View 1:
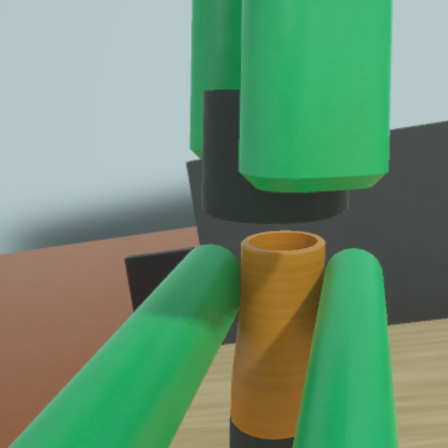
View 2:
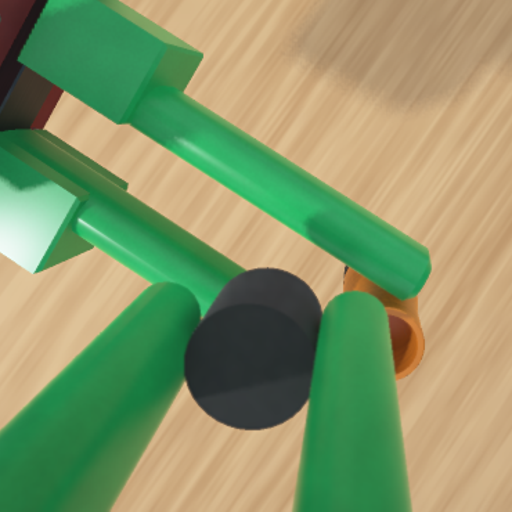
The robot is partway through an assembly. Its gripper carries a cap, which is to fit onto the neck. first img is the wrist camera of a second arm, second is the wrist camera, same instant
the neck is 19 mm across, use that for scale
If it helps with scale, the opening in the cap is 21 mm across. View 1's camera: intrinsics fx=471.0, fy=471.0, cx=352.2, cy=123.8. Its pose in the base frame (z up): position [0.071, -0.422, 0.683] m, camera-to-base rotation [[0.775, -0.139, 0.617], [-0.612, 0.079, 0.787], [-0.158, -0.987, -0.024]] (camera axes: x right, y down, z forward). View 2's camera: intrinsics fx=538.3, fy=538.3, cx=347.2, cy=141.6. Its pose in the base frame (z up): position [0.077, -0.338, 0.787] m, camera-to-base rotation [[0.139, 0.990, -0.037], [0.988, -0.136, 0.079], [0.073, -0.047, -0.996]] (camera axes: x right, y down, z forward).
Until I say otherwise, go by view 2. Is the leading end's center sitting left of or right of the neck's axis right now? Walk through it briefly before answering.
Leading end at (267, 321), neck at (385, 345)
Gap along the axis ≈ 13.5 mm
Pushed straight on, it lands at (277, 296)
Its miss has a component of 113.2 px left
Scale that way ≈ 4.16 px/mm
Offset = 113.2 / 4.16 = 27.2 mm
So: left
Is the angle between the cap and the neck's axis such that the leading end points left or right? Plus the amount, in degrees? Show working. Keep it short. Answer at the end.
Leading end at (267, 321)
10 mm back along its center line: (259, 343)
If it were straight, that would be at (259, 343)
The difference has a component of 0.0 px left
At about 5.09 px/mm, that's 0.0 / 5.09 = 0.0 mm
Its back end leans asin(0.0 / 10) = 0° that way
So: 0°
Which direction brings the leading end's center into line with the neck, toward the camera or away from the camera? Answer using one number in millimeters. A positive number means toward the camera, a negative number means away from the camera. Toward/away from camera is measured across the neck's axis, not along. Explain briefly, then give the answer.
View 2: leading end at (267, 321), neck at (385, 345)
View 1: leading end at (276, 207), neck at (283, 240)
Let g be the gap along the axis, d the offset away from view 2's camera, and s the offset to the right in view 2
s ≈ -27.2 mm
In view 2 it looks -7.1 mm out along the axis: 0.46 g + 0.87 d + 0.19 s = -7.1
In view 1 it looks 5.4 mm out along the axis: 0.96 g + 0.07 d + 0.25 s = 5.4
Solving: g = 13.4 mm, d = -9.3 mm
So: -9.3
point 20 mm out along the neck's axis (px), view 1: (285, 153)
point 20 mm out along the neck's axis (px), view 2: (390, 393)
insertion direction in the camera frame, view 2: [0.02, -0.11, 0.99]
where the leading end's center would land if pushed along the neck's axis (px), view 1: (275, 287)
